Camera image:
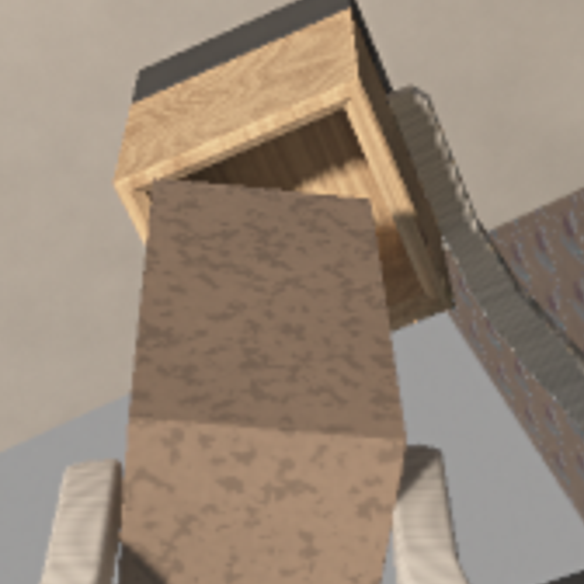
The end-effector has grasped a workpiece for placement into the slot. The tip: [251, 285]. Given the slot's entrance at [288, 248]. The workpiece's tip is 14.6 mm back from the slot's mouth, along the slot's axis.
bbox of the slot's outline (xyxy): [145, 111, 425, 373]
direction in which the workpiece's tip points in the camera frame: [-0.03, -0.59, 0.81]
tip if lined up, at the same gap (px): [288, 306]
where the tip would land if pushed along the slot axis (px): [253, 228]

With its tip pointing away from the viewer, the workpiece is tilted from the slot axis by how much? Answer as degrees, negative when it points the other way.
-2

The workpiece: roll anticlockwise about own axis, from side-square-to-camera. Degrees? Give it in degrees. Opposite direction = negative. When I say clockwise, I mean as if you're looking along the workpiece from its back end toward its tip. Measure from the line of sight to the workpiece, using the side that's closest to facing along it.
-6

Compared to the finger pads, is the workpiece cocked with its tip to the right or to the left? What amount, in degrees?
left, 1 degree

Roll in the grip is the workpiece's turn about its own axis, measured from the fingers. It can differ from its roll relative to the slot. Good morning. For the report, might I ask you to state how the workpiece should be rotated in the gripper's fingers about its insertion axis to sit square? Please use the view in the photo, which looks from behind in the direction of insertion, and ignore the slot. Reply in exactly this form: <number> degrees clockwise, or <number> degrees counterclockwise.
10 degrees counterclockwise

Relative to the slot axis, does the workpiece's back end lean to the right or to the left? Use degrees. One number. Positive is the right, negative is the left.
1

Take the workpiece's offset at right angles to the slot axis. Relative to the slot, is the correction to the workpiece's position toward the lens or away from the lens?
Away from the lens

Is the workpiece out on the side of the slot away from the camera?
No

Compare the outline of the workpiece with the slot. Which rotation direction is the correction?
Counterclockwise
